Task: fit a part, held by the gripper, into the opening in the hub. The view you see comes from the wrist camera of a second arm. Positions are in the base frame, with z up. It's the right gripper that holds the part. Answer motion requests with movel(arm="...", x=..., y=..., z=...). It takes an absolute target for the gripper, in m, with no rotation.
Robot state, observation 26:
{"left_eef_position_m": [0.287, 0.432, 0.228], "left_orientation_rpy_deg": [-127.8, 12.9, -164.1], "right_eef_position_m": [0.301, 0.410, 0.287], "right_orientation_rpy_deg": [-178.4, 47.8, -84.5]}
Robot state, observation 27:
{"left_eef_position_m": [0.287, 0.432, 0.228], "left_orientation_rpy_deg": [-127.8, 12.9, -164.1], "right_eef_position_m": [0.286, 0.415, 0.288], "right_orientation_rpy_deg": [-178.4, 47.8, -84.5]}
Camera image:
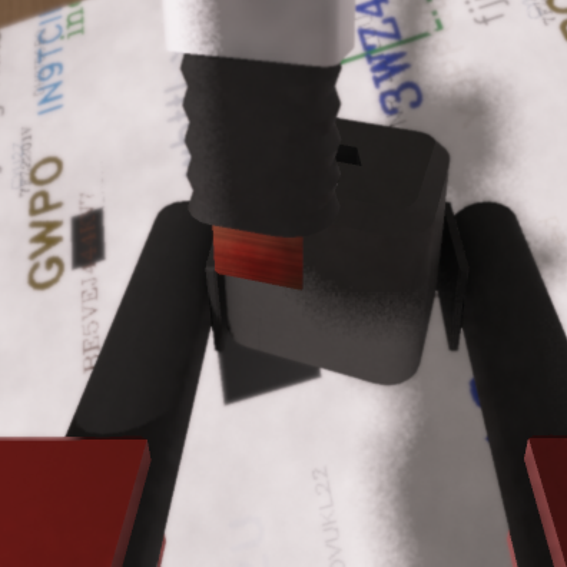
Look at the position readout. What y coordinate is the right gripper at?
0.415
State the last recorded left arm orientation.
[-127.8, 12.9, -164.1]
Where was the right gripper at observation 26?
[0.301, 0.410, 0.287]
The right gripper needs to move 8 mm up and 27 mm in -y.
movel(arm="right", x=0.286, y=0.388, z=0.296)
